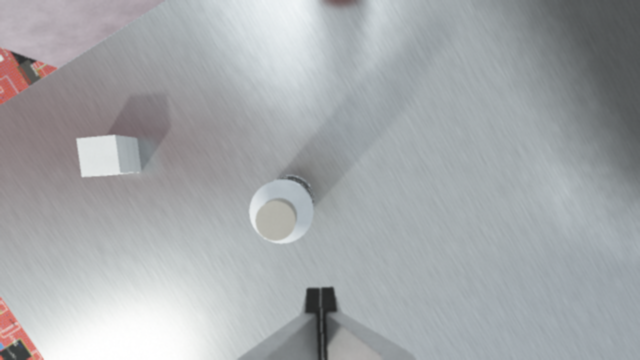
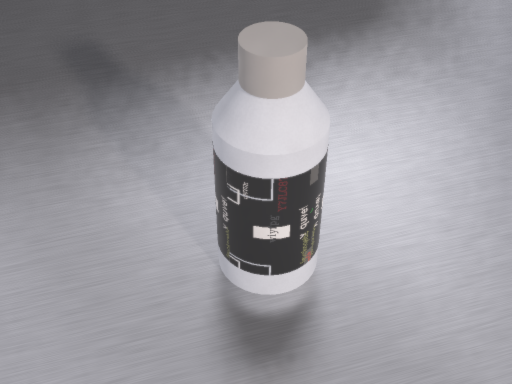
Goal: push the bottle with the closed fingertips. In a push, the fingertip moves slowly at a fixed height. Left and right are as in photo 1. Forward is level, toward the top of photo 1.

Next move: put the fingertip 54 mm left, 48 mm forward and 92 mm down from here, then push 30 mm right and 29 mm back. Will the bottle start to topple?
Yes
